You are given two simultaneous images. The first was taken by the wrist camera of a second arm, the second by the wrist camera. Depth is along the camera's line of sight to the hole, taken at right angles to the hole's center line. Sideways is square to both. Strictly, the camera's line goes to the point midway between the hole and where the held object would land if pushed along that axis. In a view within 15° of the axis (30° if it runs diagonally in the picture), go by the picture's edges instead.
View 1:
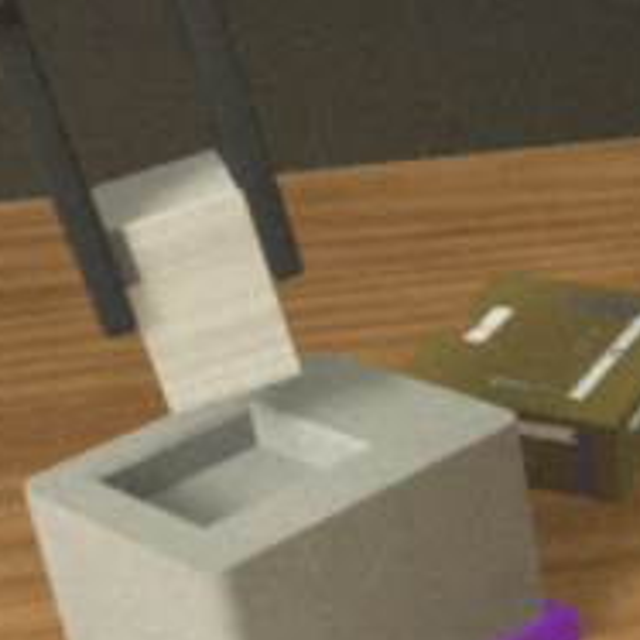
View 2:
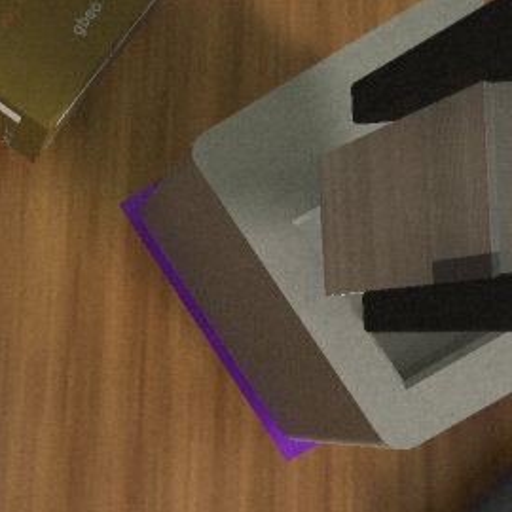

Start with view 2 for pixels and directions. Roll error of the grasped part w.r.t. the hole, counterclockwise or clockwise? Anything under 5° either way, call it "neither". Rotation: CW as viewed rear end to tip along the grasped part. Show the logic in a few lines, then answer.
Across its tip, its midline runs from (386,151) to (394,290)
Matched to the hole, that would run from (355,161) to (425,280)
So it's rolled about 26° clockwise
Answer: Clockwise

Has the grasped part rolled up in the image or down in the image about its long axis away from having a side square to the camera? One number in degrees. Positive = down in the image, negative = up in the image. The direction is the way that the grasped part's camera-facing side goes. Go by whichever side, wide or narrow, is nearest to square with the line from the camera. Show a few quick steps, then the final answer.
Across its tip, its midline runs from (386,151) to (394,290)
Square to the camera, that would run from (374,153) to (405,288)
So it's rolled about 9° up in the image
Answer: -9

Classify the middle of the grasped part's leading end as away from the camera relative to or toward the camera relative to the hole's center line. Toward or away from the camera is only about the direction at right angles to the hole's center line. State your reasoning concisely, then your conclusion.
View 2: tip at (390,221), hole at (436,252)
View 1: tip at (227,371), hole at (229,460)
Let g be the gap along the axis, d the offset away from view 2's camera, and s the offset downward in view 2
s ≈ -5.6 mm
In view 2 it looks -2.8 mm out along the axis: 0.56 g + 0.83 d + 0.04 s = -2.8
In view 1 it looks 10.8 mm out along the axis: 0.91 g - 0.38 d - 0.15 s = 10.8
Solving: g = 7.5 mm, d = -8.2 mm
Answer: Toward

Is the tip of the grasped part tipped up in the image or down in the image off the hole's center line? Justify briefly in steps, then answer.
Tip at (390,221)
10 mm back along its center line: (455,204)
If it were straight, that would be at (449,194)
The difference has a component of 12.0 px down in the image
At about 9.82 px/mm, that's 12.0 / 9.82 = 1.2 mm
Its rear end leans asin(1.2 / 10) = 7° that way, so its tip points up in the image
Answer: Up
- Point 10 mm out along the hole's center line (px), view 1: (211,385)
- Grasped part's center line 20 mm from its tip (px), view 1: (175,225)
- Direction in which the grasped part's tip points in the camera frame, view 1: [0.20, 0.81, 0.55]
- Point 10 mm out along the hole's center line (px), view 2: (497,232)
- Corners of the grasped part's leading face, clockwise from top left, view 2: (315,157), (458,144), (465,284), (323,296)
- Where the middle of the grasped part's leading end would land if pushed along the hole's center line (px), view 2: (354,237)
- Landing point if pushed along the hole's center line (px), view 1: (239,426)

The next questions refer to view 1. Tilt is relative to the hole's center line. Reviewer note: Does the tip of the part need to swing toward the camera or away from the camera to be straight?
The tip needs to swing 3° toward the camera.
